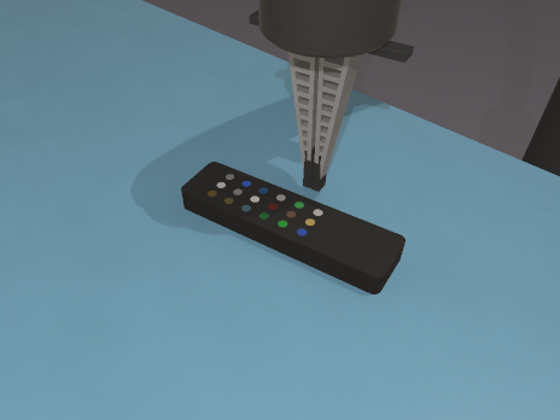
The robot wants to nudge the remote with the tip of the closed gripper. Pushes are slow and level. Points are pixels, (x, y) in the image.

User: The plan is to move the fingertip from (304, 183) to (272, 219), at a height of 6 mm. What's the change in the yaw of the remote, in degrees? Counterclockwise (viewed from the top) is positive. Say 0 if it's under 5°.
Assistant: 13
